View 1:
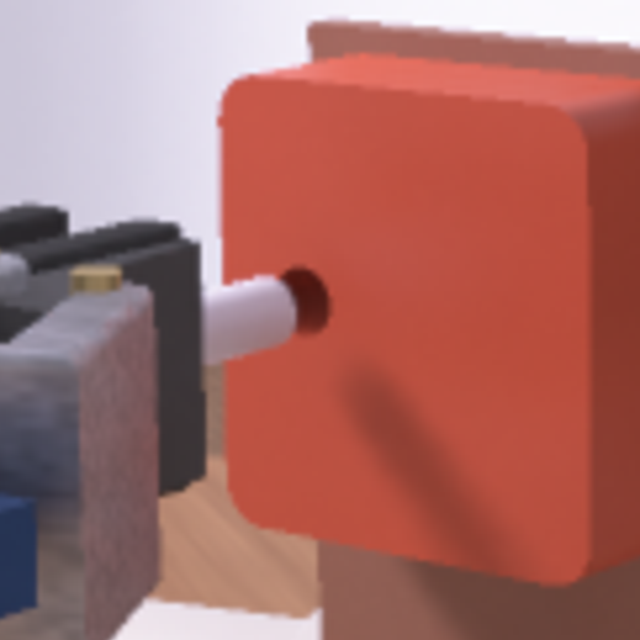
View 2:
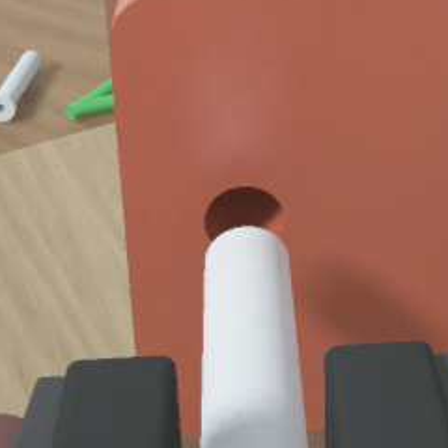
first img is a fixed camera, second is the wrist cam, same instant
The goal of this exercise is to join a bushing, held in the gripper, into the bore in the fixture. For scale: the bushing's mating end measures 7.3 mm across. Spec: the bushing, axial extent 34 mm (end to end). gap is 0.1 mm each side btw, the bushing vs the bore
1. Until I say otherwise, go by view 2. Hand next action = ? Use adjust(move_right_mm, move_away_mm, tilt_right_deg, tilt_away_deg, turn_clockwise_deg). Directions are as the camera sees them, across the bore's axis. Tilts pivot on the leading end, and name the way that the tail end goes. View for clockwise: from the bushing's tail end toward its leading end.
adjust(-0.1, 0.0, 0, 0, 0)
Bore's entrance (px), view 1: (302, 302)
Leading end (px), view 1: (268, 311)
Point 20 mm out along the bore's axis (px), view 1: (175, 335)
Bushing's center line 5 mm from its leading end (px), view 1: (237, 320)
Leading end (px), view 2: (246, 262)
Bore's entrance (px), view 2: (244, 221)
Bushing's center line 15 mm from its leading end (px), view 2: (252, 403)
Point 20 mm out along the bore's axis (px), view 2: (251, 396)
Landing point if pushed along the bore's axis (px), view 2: (245, 221)
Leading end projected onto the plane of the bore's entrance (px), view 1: (302, 302)
